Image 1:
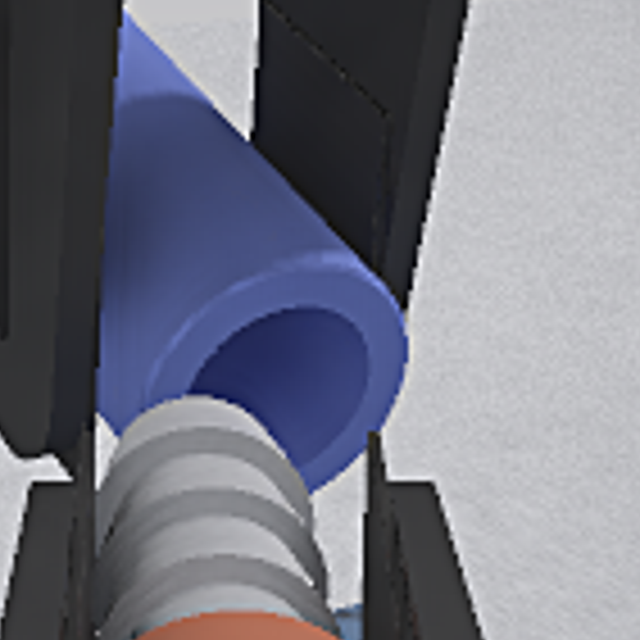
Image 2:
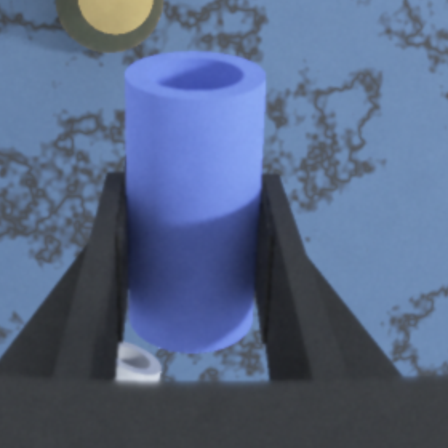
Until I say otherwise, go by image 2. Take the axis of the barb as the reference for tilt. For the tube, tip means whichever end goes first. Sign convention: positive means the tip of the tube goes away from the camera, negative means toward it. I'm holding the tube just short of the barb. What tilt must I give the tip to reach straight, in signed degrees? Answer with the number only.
-16.9

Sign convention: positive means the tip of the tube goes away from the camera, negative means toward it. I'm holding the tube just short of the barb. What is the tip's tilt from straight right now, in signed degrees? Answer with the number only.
16.9

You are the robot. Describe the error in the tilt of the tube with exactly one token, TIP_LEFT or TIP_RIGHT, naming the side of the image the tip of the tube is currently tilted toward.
TIP_RIGHT

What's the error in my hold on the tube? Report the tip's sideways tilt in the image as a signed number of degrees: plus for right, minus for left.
19.2°

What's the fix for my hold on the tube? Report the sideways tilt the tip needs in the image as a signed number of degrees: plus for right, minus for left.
-19.2°

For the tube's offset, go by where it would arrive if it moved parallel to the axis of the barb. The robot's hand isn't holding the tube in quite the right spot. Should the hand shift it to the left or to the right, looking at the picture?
It should shift it to the left.

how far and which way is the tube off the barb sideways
5.2 mm right

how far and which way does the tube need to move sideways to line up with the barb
5.2 mm left
